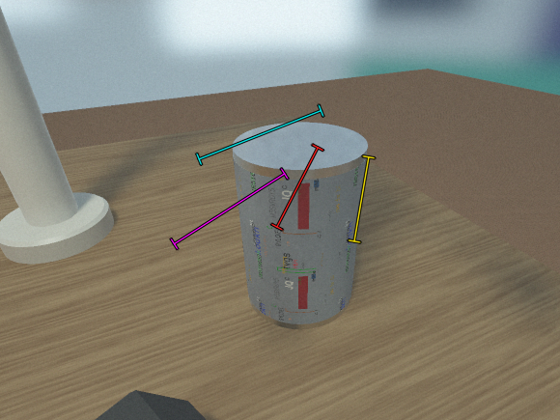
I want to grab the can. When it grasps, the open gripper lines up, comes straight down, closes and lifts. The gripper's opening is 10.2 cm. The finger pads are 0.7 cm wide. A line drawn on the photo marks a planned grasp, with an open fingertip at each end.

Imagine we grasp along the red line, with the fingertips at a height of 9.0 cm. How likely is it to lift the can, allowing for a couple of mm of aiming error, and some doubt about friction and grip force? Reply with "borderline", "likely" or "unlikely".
likely
